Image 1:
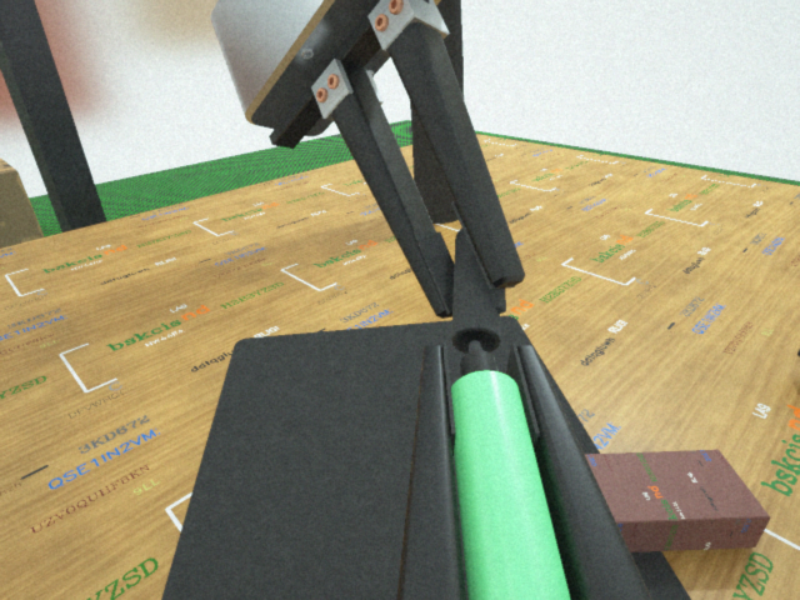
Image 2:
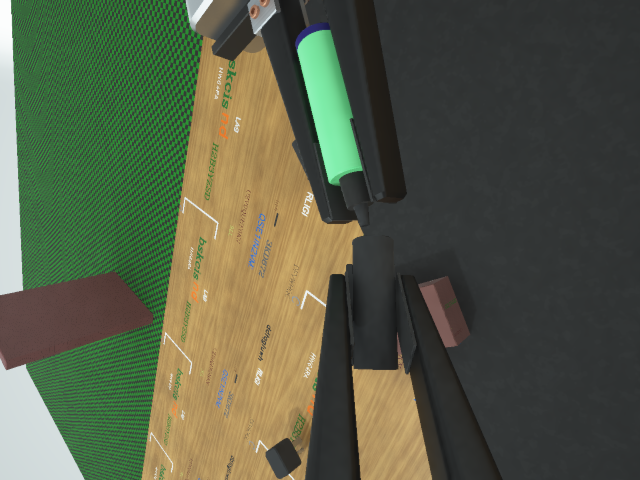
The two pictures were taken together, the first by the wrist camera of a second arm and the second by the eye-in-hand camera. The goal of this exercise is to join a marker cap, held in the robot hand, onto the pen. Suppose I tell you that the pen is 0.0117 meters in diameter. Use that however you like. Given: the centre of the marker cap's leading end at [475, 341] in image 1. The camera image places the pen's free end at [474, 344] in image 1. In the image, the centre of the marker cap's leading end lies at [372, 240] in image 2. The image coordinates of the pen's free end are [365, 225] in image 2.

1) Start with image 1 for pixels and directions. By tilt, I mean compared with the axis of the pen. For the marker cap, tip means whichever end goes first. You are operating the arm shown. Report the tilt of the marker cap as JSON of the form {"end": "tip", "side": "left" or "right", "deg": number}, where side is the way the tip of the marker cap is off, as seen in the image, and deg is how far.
{"end": "tip", "side": "left", "deg": 8}
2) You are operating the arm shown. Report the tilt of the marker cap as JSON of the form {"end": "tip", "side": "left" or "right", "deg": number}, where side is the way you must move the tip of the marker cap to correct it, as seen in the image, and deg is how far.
{"end": "tip", "side": "right", "deg": 8}
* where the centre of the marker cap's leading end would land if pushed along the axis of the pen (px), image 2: [369, 226]
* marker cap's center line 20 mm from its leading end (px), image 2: [373, 291]
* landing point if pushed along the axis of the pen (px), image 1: [478, 354]
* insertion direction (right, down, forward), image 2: [-0.22, -0.96, 0.18]
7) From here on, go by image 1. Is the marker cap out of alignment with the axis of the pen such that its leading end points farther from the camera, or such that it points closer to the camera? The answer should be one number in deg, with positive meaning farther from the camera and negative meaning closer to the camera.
+12
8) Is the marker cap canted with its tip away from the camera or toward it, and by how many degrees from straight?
Tip away from the camera, 12°
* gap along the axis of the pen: 5.7 mm
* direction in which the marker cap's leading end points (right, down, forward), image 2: [0.01, -0.96, 0.28]
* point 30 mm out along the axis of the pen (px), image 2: [385, 302]
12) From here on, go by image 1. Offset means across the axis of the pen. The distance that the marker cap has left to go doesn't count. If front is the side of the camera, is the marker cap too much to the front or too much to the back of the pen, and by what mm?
Too much to the back, 4.2 mm.
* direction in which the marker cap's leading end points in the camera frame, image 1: [-0.10, 0.77, -0.63]
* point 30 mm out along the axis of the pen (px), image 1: [464, 287]
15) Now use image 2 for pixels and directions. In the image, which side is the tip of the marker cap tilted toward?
Right
